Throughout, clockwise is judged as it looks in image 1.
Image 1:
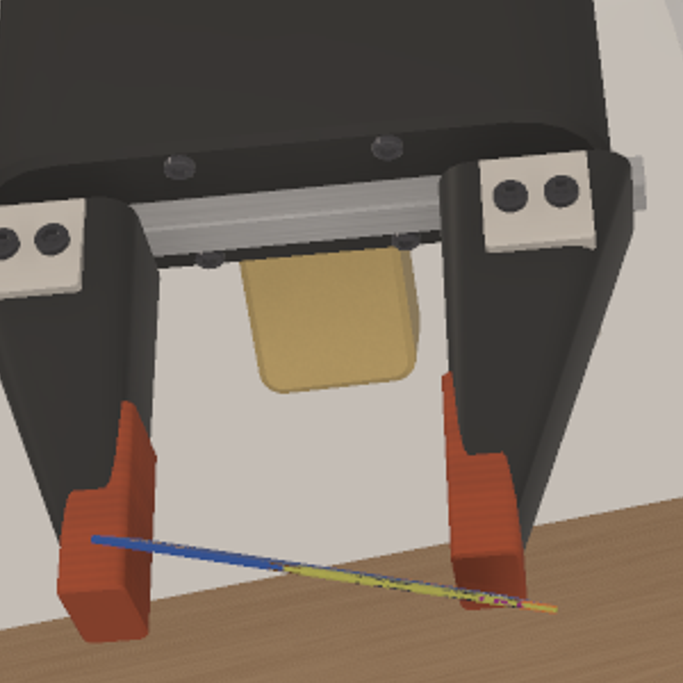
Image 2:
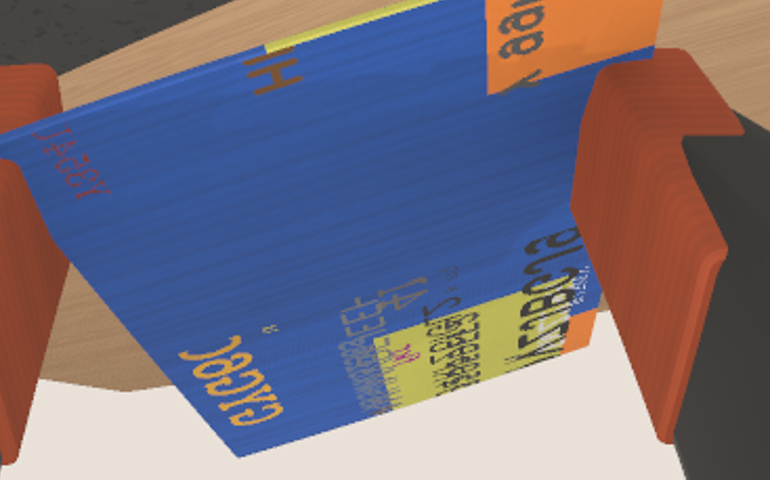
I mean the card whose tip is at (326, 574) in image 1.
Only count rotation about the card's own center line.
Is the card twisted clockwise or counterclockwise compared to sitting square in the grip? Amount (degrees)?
clockwise, 14°
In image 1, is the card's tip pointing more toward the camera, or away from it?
toward
